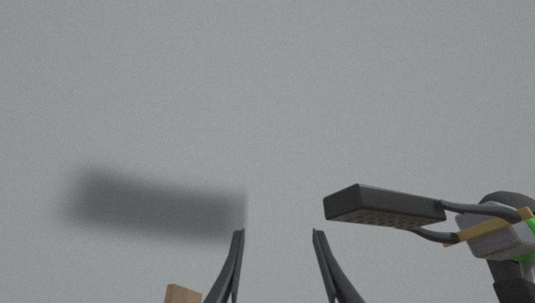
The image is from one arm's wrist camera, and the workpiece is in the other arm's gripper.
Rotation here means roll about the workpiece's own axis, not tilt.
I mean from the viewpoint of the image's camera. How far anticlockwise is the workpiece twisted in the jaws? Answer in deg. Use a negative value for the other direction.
-9.8

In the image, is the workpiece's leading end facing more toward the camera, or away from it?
toward

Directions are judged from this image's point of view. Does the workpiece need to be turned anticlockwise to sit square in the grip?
yes

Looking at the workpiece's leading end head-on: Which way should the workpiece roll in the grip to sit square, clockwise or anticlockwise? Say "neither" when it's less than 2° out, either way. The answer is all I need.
anticlockwise

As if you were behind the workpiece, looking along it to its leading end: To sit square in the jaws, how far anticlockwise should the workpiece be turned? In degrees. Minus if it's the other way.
-9.8
